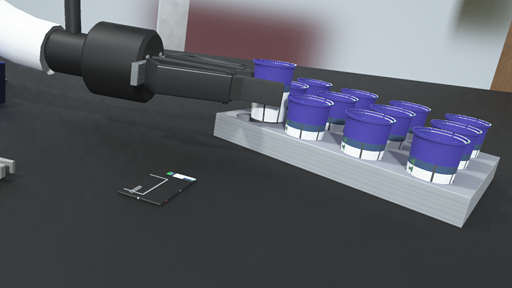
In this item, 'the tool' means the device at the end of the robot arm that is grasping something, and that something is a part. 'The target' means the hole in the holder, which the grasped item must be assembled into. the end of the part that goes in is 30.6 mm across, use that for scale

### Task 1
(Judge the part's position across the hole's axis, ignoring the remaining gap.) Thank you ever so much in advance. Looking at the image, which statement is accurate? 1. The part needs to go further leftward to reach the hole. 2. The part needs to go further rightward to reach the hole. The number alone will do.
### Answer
1

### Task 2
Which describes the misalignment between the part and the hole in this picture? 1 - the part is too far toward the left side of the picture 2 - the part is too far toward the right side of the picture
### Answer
2

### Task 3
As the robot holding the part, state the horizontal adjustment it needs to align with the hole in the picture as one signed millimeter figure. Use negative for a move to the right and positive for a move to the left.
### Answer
+12.0 mm

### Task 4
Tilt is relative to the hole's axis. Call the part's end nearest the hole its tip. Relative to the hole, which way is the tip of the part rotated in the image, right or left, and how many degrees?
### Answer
Right, 2 degrees

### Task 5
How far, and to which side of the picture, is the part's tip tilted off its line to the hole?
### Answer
2° to the right

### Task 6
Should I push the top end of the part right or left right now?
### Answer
Right
